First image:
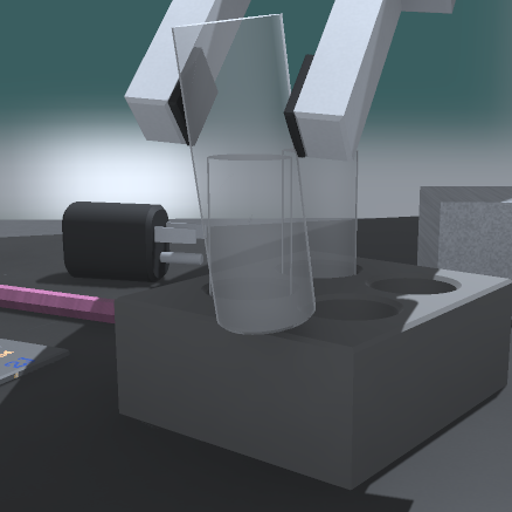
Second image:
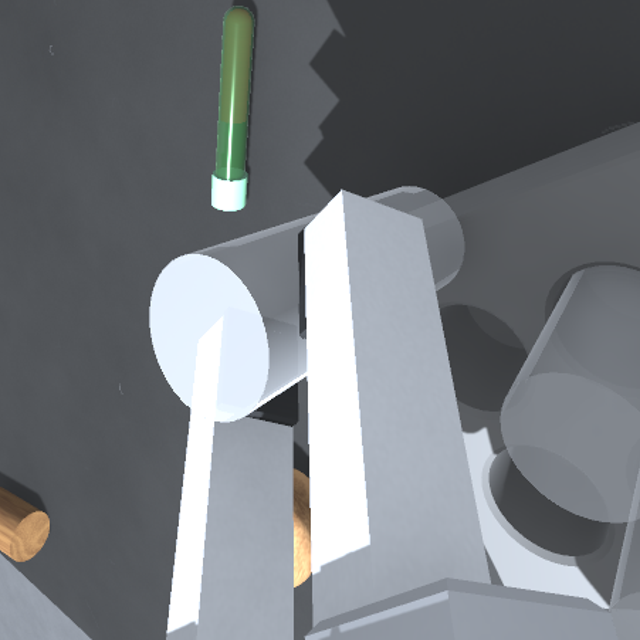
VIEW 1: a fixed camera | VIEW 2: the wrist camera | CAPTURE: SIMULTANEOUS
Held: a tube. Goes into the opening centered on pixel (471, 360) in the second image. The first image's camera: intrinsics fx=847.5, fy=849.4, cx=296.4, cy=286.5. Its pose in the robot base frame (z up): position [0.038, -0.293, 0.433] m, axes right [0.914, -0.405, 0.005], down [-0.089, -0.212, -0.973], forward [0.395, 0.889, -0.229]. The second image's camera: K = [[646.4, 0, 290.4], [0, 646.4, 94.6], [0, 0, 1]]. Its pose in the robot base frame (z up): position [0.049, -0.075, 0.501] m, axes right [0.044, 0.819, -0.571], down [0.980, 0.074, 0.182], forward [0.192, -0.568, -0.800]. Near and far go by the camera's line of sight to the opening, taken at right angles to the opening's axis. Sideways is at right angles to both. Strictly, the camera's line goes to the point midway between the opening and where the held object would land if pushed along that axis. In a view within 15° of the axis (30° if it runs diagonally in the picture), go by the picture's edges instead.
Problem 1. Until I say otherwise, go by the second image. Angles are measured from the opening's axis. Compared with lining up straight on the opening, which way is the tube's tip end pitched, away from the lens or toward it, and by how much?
Away from the lens, 6°
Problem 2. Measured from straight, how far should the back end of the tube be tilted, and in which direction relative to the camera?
6°, away from the camera
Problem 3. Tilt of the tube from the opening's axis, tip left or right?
right
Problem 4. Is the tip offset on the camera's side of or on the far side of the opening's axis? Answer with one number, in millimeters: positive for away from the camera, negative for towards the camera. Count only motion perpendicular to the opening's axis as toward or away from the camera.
-15.4
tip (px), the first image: [266, 317]
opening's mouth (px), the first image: [350, 306]
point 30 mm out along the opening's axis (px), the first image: [352, 181]
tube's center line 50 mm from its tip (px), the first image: [235, 83]
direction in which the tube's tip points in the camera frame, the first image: [0.11, 0.94, 0.32]
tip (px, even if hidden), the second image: [416, 237]
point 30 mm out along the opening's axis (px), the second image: [411, 450]
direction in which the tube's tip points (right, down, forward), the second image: [0.60, -0.03, 0.80]
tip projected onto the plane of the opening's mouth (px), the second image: [421, 233]
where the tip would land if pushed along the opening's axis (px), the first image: [267, 329]
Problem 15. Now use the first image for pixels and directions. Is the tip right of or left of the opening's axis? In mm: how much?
left, 19.1 mm
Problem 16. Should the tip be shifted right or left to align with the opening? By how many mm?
right, 19.1 mm
